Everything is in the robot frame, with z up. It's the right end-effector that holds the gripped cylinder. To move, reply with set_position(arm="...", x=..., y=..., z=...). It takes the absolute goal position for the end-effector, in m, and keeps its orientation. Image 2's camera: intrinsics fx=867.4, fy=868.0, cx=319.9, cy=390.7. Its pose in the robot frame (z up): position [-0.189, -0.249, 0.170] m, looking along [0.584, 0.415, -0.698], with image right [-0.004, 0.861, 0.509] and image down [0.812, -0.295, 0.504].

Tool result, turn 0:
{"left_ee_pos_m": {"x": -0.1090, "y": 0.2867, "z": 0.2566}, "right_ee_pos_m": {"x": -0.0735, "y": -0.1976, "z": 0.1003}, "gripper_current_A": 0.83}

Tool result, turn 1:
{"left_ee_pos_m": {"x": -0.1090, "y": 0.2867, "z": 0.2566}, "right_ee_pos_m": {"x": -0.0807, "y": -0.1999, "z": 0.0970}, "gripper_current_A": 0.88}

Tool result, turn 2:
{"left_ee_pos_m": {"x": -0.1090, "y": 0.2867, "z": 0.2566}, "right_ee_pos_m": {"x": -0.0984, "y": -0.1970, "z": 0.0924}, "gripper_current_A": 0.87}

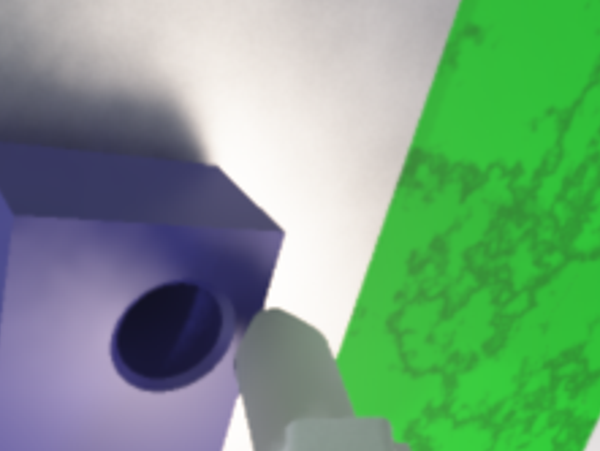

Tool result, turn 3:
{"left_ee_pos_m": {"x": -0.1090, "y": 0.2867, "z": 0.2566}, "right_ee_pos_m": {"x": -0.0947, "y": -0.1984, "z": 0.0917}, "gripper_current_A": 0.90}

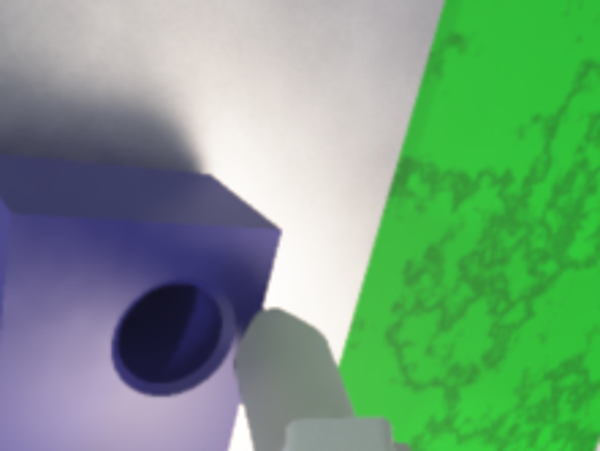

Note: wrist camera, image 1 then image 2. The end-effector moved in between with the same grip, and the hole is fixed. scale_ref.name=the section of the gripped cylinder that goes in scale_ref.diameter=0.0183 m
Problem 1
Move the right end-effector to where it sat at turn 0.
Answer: set_position(arm="right", x=-0.0735, y=-0.1976, z=0.1003)
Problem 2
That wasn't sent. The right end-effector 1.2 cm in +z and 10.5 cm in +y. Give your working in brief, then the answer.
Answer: Now at {"x": -0.0947, "y": -0.1984, "z": 0.0917}
Move by {"x": 0.0000, "y": 0.1050, "z": 0.0120}
x: -0.0947 + 0.0000 = -0.0947
y: -0.1984 + 0.1050 = -0.0934
z: 0.0917 + 0.0120 = 0.1037
Answer: set_position(arm="right", x=-0.0947, y=-0.0934, z=0.1037)
